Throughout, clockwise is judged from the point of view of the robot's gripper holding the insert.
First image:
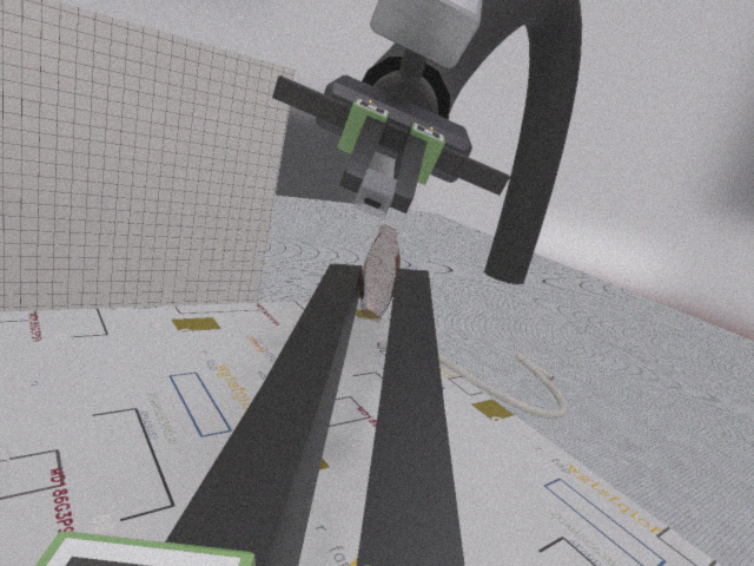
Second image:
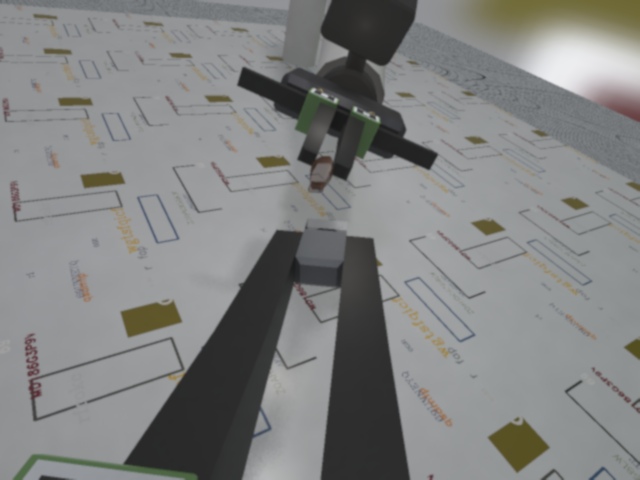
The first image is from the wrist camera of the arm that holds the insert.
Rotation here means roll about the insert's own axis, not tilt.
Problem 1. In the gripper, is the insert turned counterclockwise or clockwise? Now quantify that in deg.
Clockwise, 21.1°
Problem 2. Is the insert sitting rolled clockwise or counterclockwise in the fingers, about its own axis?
Clockwise
